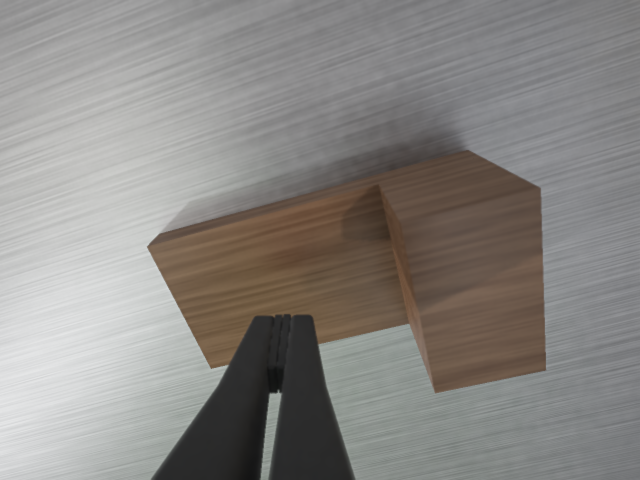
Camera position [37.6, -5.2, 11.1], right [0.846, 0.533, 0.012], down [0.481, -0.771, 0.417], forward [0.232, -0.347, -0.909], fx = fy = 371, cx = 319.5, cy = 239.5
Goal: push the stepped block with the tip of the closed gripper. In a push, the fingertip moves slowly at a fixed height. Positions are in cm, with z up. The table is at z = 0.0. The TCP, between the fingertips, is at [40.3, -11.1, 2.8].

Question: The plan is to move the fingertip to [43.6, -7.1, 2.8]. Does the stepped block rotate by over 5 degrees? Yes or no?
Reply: No
